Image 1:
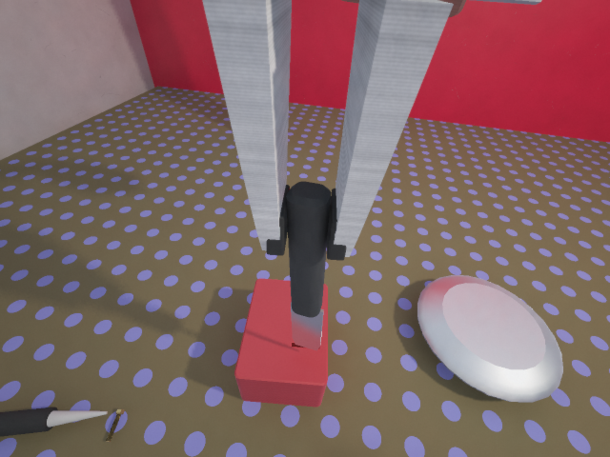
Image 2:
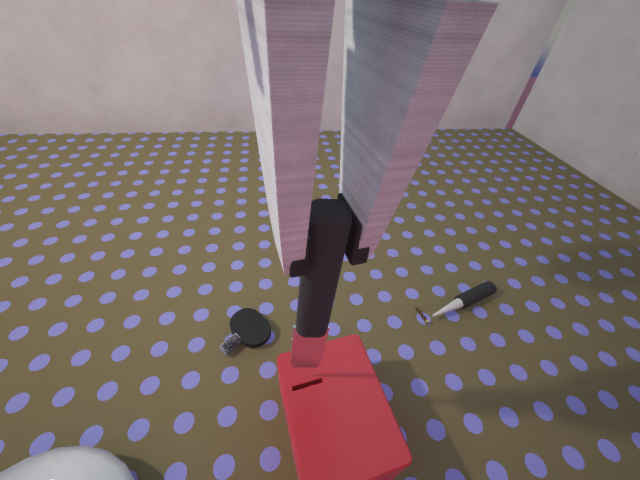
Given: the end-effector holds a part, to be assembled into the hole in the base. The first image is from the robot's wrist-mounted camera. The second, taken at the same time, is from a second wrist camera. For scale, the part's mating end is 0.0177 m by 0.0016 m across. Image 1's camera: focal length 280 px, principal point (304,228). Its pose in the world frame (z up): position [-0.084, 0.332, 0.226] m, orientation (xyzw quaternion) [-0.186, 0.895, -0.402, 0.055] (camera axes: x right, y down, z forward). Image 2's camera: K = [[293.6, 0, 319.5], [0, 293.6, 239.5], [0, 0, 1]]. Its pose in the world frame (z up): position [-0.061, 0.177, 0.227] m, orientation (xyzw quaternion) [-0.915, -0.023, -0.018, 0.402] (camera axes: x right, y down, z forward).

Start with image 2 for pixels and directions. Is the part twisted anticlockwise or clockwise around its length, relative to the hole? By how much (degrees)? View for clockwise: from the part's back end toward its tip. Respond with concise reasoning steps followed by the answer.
Across its tip, its midline runs from (293,367) to (316,366)
Matched to the hole, that would run from (293,369) to (316,363)
So it's rolled about 14° clockwise
Answer: Clockwise, 14 degrees

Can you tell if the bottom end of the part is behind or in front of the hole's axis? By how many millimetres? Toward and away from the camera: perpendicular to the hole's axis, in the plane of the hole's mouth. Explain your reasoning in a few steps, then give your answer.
Image 2: tip at (305,366), hole at (307,384)
Image 1: tip at (306,347), hole at (305,345)
Let g be the gap along the axis, d the offset away from image 2's camera, and s the offset to the right in image 2
s ≈ -2.1 mm
In image 2 it looks 9.0 mm out along the axis: 0.36 g + 0.93 d + 0.01 s = 9.0
In image 1 it looks -1.0 mm out along the axis: 0.43 g - 0.87 d + 0.24 s = -1.0
Solving: g = 10.4 mm, d = 5.7 mm
Answer: Behind, 5.7 mm

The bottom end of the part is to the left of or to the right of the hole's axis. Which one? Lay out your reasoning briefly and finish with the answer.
Tip at (305,366), hole at (307,384)
Gap along the axis ≈ 10.5 mm
Pushed straight in, it lands at (304,374)
Its miss has a component of 3.5 px to the left
Scale that way ≈ 1.64 px/mm
Offset = 3.5 / 1.64 = 2.1 mm
Answer: Left

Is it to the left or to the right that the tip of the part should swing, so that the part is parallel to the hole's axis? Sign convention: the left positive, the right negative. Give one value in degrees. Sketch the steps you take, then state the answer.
Tip at (305,366)
50 mm back along its center line: (312,320)
If it were straight, that would be at (306,320)
The difference has a component of 5.3 px to the right
At about 2.1 px/mm, that's 5.3 / 2.1 = 2.5 mm
Its back end leans asin(2.5 / 50) = 3° that way, so its tip points to the left
Answer: -3

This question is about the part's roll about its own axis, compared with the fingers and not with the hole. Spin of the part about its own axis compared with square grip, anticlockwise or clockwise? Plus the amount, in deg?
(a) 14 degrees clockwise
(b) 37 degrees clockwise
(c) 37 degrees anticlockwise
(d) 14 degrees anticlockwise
a

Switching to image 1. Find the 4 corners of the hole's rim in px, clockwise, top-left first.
(291,342), (319,344), (319,348), (291,346)

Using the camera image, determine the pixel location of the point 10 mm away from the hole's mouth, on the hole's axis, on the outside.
(306,338)

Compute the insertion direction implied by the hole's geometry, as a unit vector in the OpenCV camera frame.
[-0.05, 0.74, 0.67]

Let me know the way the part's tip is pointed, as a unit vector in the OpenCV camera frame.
[0.00, 0.75, 0.66]

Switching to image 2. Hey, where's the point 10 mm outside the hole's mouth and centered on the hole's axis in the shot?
(308,377)

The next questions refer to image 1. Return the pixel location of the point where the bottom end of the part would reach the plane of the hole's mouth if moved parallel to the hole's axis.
(305,354)
